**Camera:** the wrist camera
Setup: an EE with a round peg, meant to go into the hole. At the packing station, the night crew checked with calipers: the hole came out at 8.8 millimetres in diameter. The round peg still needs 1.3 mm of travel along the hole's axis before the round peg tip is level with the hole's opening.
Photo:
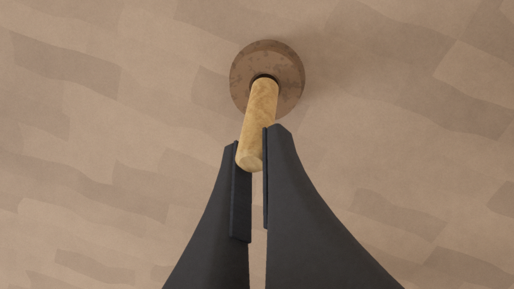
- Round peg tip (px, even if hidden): [265, 86]
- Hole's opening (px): [265, 87]
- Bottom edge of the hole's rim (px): [264, 100]
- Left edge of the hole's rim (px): [251, 87]
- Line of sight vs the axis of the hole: 14°
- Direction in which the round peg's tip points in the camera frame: [0.13, -0.71, 0.69]
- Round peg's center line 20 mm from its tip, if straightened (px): [261, 104]
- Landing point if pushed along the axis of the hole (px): [265, 85]
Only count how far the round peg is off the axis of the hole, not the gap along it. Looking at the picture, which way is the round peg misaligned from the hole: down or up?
Up
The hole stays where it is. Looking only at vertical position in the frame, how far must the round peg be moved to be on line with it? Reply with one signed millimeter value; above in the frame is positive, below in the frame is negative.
-1 mm
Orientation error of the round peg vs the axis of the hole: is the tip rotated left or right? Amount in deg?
Right, 3°
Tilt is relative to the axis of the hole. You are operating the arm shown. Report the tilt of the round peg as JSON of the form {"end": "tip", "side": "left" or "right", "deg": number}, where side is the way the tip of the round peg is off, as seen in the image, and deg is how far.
{"end": "tip", "side": "right", "deg": 3}
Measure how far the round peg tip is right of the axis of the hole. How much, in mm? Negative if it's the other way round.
0
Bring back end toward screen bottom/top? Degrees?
Toward screen top, 22°
